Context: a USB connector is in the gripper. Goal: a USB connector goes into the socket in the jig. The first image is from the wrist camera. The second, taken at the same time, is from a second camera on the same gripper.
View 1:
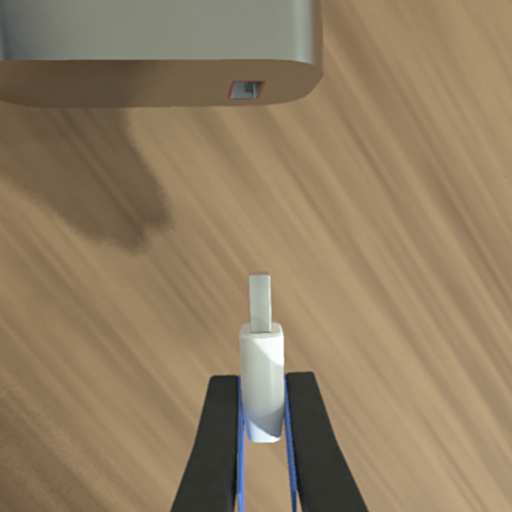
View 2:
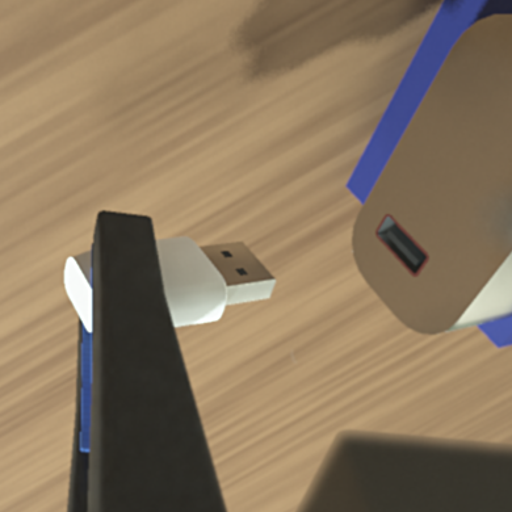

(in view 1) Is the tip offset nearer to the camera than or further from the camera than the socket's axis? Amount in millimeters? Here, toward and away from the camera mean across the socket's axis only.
further, 0.6 mm
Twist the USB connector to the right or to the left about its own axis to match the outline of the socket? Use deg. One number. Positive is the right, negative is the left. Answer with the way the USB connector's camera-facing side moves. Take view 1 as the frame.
6
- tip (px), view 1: [259, 273]
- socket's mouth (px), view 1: [245, 90]
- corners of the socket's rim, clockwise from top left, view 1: [234, 81], [262, 81], [255, 98], [230, 98]
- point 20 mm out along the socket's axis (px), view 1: [250, 195]
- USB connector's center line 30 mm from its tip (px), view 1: [263, 406]
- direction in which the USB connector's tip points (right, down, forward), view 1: [-0.03, -0.97, -0.22]
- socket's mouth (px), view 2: [401, 244]
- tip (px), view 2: [256, 268]
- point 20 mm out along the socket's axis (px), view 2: [326, 256]
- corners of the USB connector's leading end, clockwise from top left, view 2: [242, 240], [277, 279], [270, 298], [236, 258]
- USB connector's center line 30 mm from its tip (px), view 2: [111, 289]
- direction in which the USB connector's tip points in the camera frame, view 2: [0.90, -0.09, 0.42]
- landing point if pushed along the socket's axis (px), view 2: [397, 247]
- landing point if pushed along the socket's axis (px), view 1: [251, 90]
